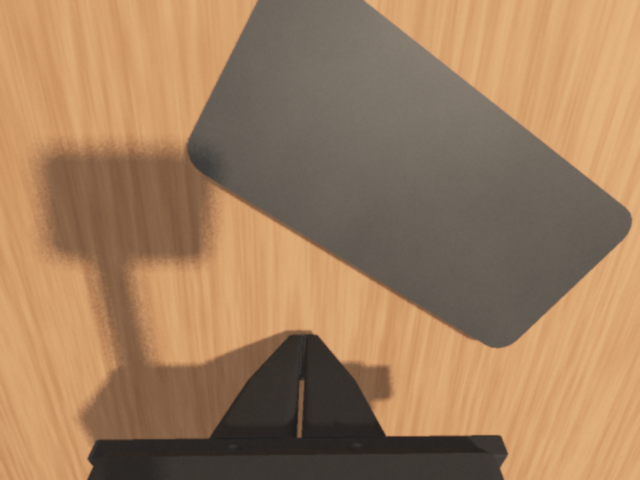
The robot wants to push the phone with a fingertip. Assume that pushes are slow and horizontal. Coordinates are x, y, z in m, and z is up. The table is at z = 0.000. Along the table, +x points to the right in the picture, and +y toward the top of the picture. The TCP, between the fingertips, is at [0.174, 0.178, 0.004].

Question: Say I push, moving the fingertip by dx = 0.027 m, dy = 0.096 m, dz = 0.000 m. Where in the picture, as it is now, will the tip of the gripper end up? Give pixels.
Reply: [385, 78]

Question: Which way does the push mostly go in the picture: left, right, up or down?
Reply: up

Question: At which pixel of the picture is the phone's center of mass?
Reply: [414, 187]

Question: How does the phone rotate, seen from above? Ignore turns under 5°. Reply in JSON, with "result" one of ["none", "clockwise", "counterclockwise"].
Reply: {"result": "clockwise"}

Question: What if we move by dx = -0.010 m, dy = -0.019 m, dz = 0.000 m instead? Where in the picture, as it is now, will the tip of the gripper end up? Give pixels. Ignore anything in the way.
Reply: [280, 373]

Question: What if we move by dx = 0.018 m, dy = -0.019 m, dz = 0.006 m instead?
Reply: [347, 385]

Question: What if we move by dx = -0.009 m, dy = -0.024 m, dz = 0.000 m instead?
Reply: [283, 383]
